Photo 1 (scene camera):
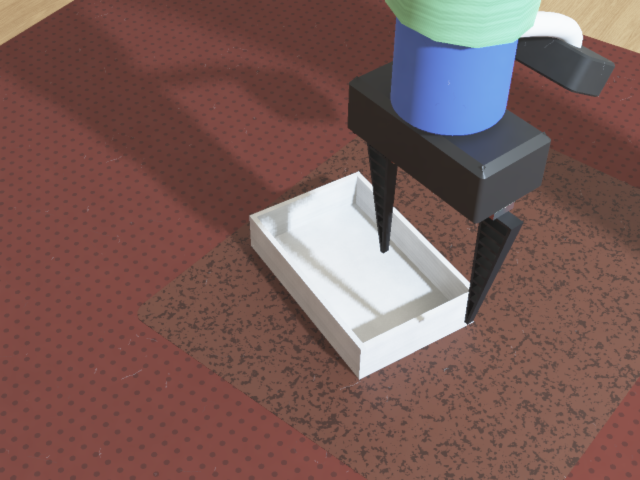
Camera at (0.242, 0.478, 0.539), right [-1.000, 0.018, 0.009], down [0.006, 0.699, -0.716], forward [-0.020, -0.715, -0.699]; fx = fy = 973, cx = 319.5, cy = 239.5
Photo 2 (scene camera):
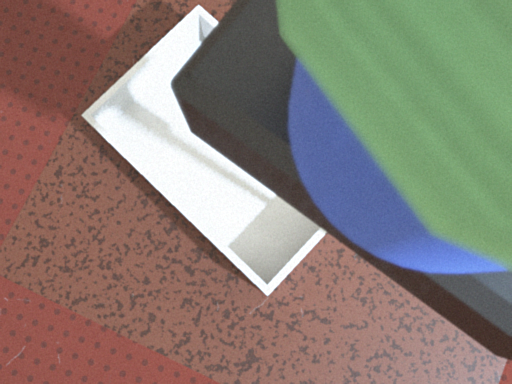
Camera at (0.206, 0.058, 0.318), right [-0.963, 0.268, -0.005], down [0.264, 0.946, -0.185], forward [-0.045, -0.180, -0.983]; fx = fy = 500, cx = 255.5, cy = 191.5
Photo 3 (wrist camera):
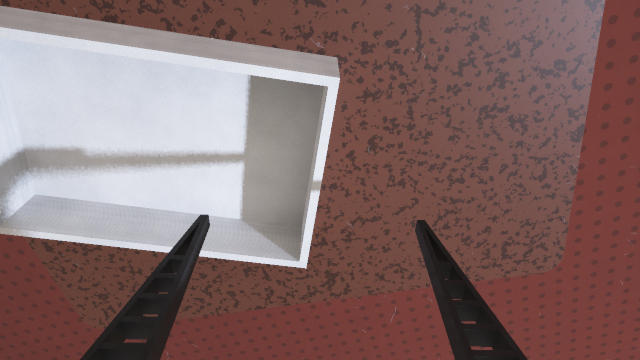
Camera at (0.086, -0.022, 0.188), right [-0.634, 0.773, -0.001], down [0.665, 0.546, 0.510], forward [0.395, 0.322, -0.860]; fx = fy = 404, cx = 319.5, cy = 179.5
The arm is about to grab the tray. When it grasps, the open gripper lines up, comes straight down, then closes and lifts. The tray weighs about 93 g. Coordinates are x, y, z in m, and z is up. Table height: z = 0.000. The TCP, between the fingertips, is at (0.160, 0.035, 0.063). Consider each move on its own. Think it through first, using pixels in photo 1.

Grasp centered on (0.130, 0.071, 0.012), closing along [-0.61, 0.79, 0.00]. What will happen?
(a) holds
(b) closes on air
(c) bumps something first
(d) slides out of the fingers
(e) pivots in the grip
Open fingertips: (427, 339) and (510, 412)
Their height above the table: 0.012 m
Way in: a finger hits the tray at (429, 316).
Answer: c

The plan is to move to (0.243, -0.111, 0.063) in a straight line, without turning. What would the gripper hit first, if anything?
Path of the gripper's tip: (425, 285) to (299, 148)
Height above the table: 0.063 m to 0.063 m
Nothing is in the way.
Answer: Nothing

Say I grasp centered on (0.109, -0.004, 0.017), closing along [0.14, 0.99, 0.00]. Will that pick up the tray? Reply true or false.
Open fingertips: (484, 330) and (484, 251)
Their height above the table: 0.017 m
Way in: clear.
Between the pads: nothing. They close 0.003 m to the side of it.
Answer: false

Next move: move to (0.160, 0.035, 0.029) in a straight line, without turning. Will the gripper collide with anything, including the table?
Path of the gripper's tip: (425, 285) to (420, 318)
Height above the table: 0.063 m to 0.029 m
Nothing is in the way.
Answer: No

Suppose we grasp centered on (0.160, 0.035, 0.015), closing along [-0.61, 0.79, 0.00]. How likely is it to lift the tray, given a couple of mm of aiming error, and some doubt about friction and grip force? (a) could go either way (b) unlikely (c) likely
Open fingertips: (382, 299) and (458, 366)
Their height above the table: 0.015 m
Way in: clear.
The fingers overlap it by 0.017 m from their tips.
Width at the pads: 0.003 m
Once gripped, the pads press on it head-on.
Weight: about 93 g
Center of mass: (358, 272), 0.075 m horizontally from the middle of where it's gripped
The pads can hold that.
Answer: c

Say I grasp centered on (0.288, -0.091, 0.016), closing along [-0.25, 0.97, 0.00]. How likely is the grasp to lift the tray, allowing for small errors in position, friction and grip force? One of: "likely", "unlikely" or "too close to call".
Open fingertips: (232, 179) and (254, 244)
Their height above the table: 0.016 m
Way in: clear.
The fingers overlap it by 0.017 m from their tips.
They only catch its edge, so the first finger pushes it aside.
Answer: unlikely

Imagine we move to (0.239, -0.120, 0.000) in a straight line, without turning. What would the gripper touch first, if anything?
Path of the gripper's tip: (425, 285) to (305, 201)
Height above the table: 0.063 m to 0.000 m
After 0.110 m, a finger hits the tray at (314, 192).
Answer: The tray

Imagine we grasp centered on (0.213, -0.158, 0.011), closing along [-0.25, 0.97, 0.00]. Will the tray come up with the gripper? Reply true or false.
Open fingertips: (322, 132) and (349, 190)
Their height above the table: 0.011 m
Way in: a finger hits the tray at (354, 173).
Answer: false
